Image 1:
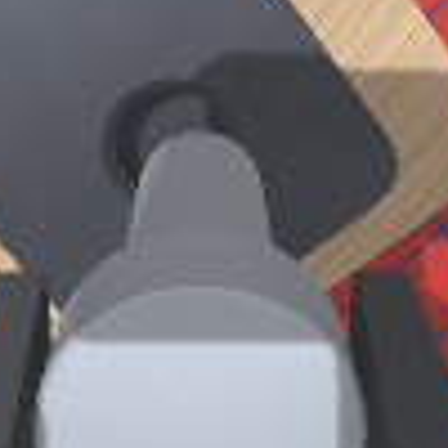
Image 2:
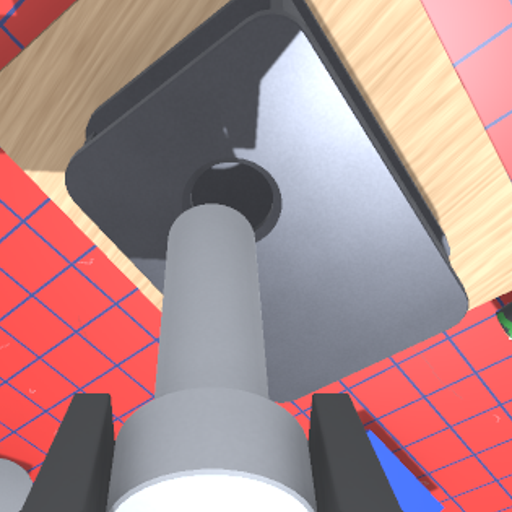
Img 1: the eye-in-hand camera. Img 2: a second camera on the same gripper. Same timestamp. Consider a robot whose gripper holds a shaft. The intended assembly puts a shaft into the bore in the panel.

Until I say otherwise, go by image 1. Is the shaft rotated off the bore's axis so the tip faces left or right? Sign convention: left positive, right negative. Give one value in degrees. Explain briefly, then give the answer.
Tip at (199, 191)
50 mm back along its center line: (199, 327)
If it were straight, that would be at (227, 330)
The difference has a component of 27.2 px left
At about 9.26 px/mm, that's 27.2 / 9.26 = 2.9 mm
Its tail end leans asin(2.9 / 50) = 3° that way, so its tip points right
Answer: -3
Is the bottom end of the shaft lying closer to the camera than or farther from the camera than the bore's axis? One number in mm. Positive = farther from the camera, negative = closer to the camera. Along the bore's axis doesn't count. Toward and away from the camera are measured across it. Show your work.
Image 1: tip at (199, 191), bore at (171, 147)
Image 2: tip at (211, 242), bore at (231, 204)
Let g be the gap along the axis, d the offset away from image 1's camera, and s the offset to the right in image 1
s ≈ 3.3 mm
In image 1 it looks 7.2 mm out along the axis: 0.26 g + 0.96 d - 0.03 s = 7.2
In image 2 it looks 8.2 mm out along the axis: 0.48 g - 0.86 d + 0.18 s = 8.2
Solving: g = 19.8 mm, d = 2.2 mm
Answer: +2.2
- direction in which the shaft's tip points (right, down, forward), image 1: [0.00, -0.33, 0.94]
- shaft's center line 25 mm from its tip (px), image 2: (211, 314)
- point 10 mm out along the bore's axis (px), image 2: (230, 226)
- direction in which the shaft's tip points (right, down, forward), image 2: [0.00, -0.68, 0.73]
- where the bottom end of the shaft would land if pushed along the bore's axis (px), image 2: (216, 197)
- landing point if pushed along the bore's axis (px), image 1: (192, 156)
